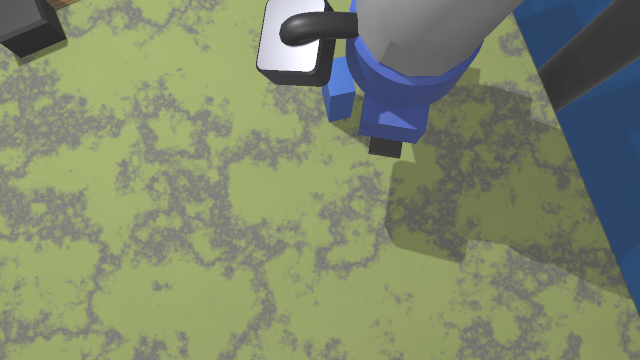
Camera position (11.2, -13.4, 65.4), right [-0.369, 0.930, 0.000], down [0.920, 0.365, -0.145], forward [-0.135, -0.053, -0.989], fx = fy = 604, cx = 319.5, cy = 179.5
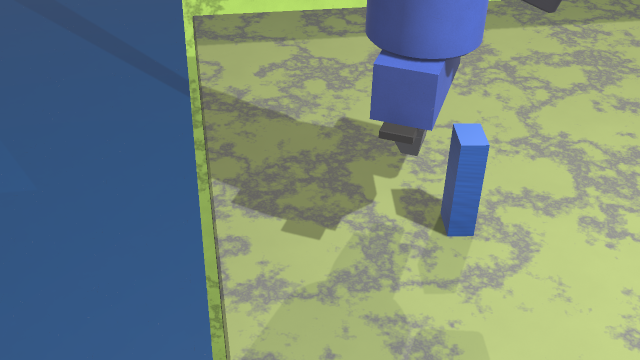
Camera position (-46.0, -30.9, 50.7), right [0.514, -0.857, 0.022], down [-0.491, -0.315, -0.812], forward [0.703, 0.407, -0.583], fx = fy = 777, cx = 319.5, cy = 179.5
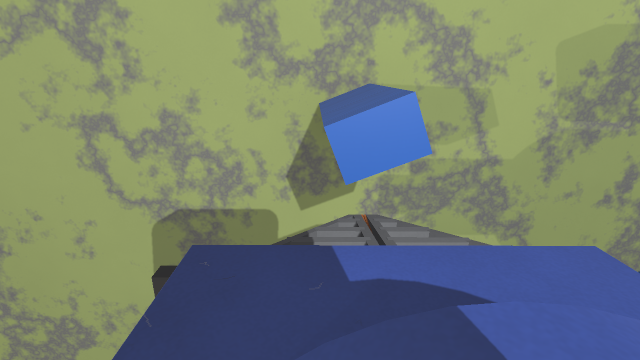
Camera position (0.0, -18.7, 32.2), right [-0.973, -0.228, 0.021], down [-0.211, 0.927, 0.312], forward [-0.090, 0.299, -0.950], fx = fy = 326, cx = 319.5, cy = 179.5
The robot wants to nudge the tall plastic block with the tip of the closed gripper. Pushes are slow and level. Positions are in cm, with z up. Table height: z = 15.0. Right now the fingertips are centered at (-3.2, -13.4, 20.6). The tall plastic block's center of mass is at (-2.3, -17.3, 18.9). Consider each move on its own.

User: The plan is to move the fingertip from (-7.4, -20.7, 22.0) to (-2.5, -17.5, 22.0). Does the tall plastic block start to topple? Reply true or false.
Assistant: true

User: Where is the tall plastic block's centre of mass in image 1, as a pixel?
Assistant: (337, 91)

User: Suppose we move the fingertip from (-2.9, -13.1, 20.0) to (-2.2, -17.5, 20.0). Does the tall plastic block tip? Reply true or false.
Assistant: true

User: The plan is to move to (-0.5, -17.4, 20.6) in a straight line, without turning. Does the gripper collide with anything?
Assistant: Yes
